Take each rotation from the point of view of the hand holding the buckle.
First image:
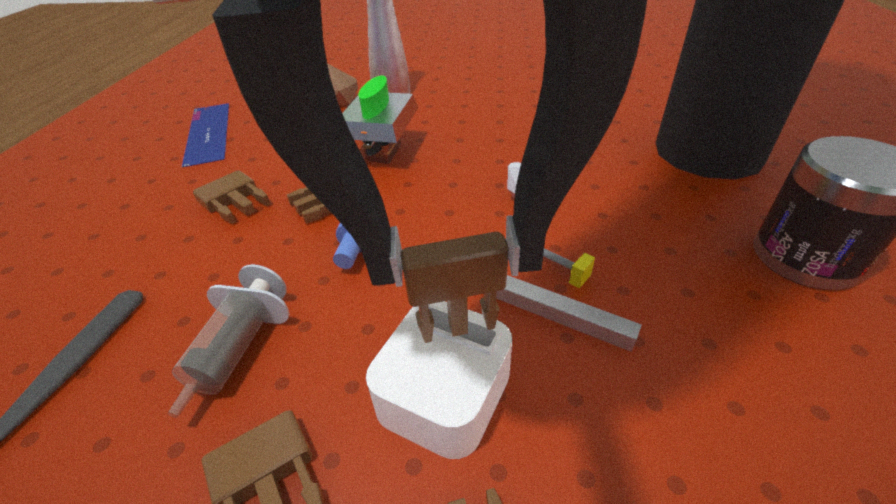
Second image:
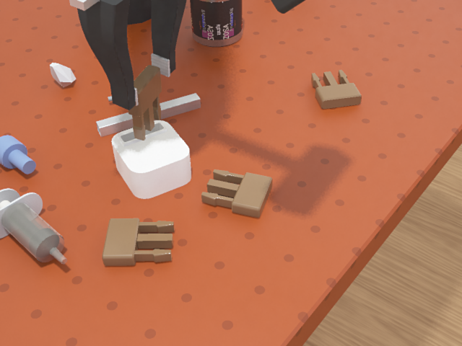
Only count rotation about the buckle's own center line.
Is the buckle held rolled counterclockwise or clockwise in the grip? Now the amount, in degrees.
counterclockwise, 9°
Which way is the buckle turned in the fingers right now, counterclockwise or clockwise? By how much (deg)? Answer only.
counterclockwise, 9°
